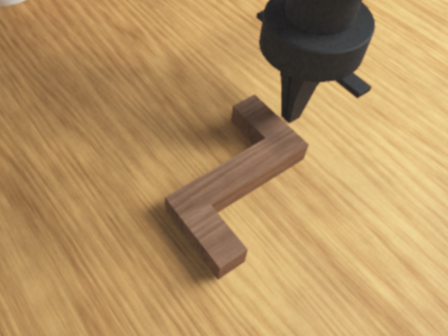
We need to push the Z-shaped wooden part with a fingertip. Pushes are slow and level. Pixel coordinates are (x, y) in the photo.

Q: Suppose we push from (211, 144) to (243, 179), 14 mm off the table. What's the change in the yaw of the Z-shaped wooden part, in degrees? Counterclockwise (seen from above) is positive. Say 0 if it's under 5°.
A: 0
